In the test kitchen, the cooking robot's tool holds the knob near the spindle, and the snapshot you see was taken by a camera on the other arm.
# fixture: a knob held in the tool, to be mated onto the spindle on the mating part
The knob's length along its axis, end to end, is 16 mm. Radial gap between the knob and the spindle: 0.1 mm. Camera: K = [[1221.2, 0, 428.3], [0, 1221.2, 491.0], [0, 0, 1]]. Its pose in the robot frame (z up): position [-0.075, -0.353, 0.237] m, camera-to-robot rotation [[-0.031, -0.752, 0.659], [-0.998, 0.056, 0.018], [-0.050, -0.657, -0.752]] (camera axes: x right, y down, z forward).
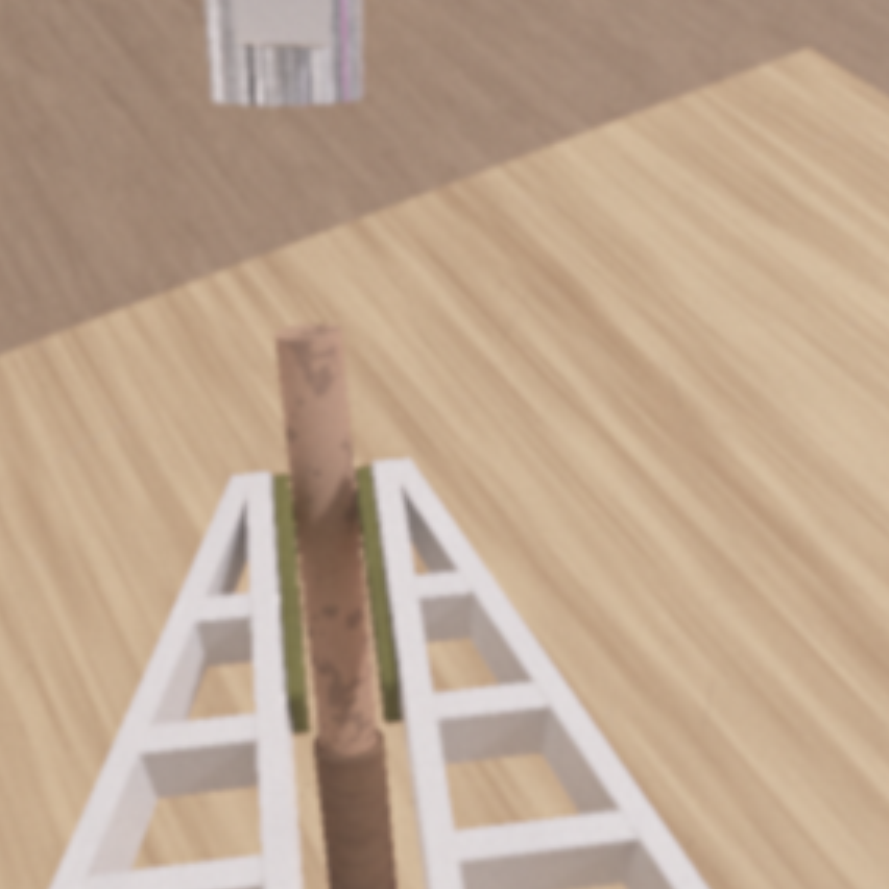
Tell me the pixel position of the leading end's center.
(287, 97)

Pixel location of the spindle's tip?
(308, 332)

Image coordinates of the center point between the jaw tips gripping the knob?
(285, 49)

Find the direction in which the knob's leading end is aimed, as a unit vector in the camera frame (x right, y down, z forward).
[0.00, 0.92, 0.39]

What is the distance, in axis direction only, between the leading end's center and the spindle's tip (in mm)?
26 mm

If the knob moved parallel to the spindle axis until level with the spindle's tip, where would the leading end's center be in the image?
(310, 328)

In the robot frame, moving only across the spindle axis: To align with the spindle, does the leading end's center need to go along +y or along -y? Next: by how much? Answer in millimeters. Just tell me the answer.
0 mm

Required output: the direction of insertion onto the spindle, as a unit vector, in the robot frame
[-0.44, 0.00, -0.90]

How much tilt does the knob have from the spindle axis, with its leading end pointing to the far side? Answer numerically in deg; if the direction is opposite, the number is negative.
+1.0

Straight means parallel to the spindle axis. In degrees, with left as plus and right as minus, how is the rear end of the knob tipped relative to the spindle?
-3.0°

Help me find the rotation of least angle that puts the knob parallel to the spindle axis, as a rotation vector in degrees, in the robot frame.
[-3, 1, 1]

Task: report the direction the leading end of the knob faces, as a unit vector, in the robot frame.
[-0.43, 0.05, -0.90]

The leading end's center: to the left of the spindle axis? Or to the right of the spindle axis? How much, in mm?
0 mm
